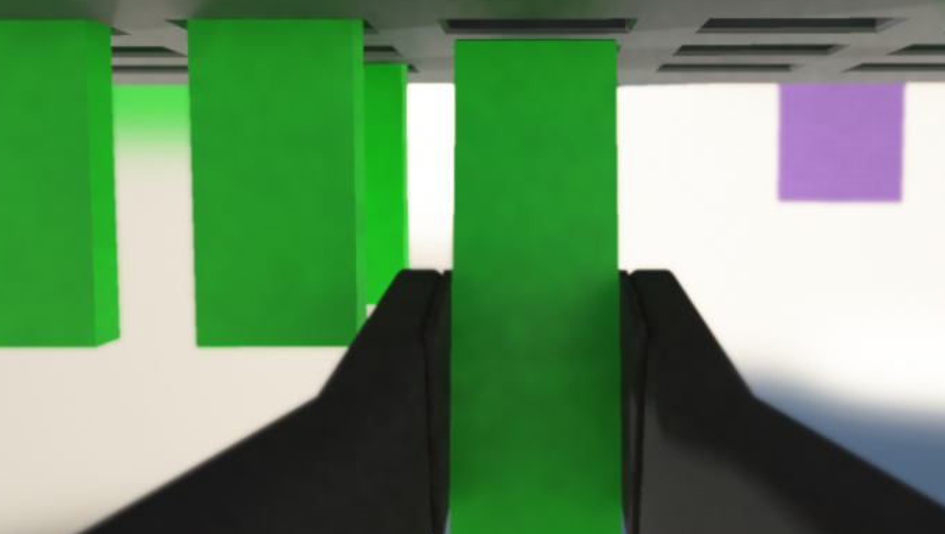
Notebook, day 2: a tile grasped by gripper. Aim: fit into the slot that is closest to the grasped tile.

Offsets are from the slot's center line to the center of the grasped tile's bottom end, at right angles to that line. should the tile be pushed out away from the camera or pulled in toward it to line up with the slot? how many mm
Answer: pulled in toward the camera, 1.4 mm
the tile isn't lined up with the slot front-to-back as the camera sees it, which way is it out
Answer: back, away from the camera
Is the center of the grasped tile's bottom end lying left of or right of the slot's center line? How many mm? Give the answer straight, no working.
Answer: Left, 0.2 mm
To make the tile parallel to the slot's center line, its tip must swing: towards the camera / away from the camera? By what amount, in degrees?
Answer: Towards, 9°
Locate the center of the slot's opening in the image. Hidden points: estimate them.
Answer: x=537, y=26
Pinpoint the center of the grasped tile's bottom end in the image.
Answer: x=535, y=46
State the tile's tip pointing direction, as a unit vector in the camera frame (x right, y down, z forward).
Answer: [0.00, -0.99, 0.10]
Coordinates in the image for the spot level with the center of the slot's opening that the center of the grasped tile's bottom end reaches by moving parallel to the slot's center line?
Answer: x=535, y=29
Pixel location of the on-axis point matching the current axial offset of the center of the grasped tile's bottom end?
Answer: x=537, y=44
